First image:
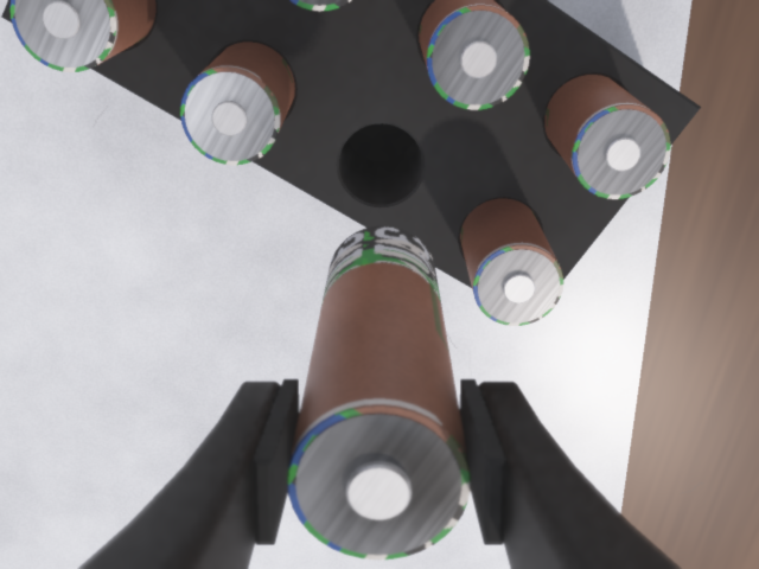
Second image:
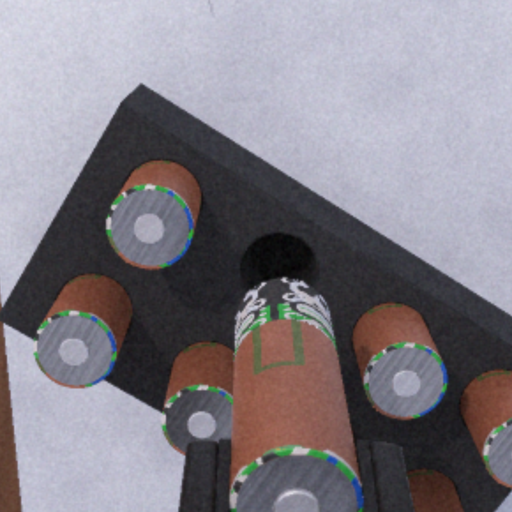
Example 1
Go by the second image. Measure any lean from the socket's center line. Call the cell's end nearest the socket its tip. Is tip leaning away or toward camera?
toward

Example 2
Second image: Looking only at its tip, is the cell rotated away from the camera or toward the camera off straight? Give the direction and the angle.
Toward the camera, 5°

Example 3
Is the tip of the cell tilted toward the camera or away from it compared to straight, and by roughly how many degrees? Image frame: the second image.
Toward the camera, 5°

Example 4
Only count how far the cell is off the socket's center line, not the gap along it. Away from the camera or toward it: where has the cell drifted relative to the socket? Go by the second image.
Toward it

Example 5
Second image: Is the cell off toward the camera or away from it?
toward

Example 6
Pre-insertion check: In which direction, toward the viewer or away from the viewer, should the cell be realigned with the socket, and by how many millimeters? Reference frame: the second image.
Away from the viewer, 5.3 mm
